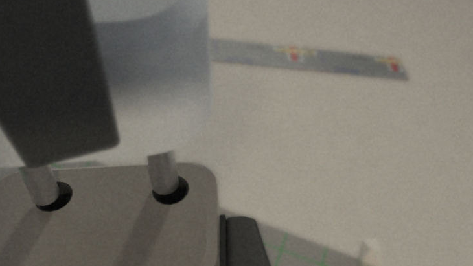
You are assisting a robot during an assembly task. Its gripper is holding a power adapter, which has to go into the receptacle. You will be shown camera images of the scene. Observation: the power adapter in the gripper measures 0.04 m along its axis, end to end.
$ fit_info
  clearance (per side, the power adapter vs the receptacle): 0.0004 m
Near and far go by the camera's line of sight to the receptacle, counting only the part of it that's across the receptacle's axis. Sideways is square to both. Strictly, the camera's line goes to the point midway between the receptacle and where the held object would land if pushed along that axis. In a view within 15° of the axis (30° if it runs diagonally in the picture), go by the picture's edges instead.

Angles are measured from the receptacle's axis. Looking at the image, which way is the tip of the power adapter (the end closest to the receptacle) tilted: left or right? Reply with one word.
left
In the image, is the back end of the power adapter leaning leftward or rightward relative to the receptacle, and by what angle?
Rightward, 2°
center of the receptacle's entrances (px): [112, 192]
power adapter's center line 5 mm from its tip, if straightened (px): [100, 172]
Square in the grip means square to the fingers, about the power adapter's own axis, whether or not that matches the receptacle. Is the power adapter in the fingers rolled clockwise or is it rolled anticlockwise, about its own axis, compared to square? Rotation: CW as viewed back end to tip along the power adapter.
clockwise
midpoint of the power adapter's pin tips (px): [106, 190]
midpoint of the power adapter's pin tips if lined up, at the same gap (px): [111, 189]
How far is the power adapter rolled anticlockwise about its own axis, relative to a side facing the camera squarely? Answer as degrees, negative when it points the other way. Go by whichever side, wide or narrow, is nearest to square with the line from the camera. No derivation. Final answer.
-15
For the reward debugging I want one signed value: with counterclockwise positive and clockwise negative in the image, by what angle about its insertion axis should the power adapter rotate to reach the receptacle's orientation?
-4°
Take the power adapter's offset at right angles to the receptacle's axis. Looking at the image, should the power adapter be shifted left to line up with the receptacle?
No
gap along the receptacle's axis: 0.9 mm
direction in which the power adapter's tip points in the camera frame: [-0.05, 0.71, 0.70]
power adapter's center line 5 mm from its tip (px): [101, 171]
